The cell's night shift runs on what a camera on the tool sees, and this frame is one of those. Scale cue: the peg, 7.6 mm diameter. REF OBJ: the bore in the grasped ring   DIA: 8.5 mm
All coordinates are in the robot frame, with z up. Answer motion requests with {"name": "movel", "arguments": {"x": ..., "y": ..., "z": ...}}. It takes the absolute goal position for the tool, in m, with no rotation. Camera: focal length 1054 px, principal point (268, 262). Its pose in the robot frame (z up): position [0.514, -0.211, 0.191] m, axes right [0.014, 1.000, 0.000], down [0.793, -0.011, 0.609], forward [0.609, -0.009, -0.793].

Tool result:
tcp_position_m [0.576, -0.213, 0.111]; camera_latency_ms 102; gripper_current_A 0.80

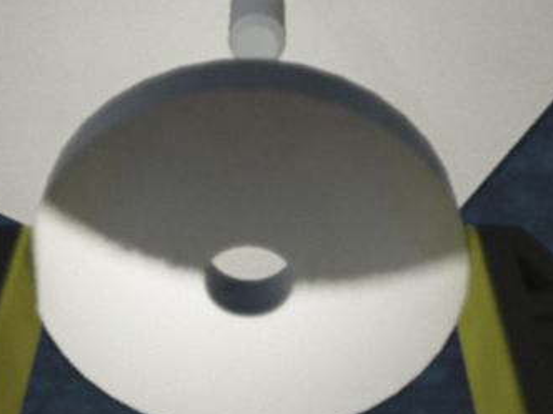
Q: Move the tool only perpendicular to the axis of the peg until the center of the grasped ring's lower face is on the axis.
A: {"name": "movel", "arguments": {"x": 0.576, "y": -0.213, "z": 0.111}}
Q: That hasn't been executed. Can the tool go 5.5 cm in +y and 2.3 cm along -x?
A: {"name": "movel", "arguments": {"x": 0.553, "y": -0.158, "z": 0.111}}
